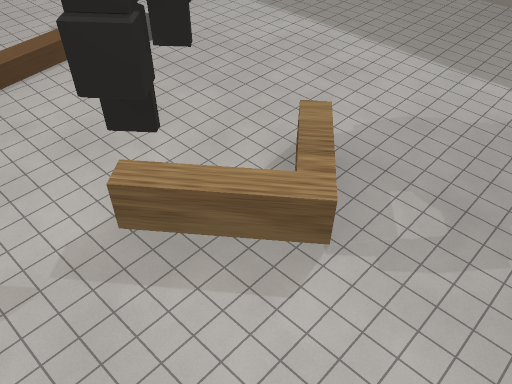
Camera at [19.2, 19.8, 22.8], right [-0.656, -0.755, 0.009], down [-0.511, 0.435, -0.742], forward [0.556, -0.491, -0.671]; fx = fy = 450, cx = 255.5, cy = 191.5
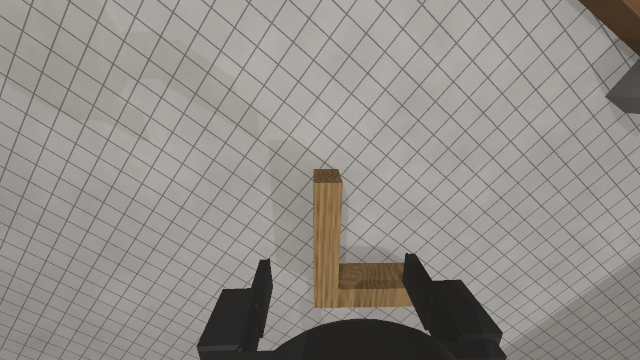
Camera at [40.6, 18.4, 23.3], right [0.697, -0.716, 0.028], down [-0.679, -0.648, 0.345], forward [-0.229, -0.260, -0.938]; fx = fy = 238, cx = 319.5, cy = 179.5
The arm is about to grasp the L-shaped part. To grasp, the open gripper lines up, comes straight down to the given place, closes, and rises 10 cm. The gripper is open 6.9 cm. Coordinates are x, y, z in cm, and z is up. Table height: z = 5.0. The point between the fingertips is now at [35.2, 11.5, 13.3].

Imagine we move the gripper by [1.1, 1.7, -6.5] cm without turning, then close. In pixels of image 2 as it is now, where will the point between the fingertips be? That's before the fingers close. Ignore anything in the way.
[323, 187]

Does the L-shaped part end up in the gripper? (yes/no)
yes

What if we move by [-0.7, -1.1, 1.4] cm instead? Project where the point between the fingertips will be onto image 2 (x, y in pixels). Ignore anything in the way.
[346, 311]

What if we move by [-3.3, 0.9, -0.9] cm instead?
[284, 283]
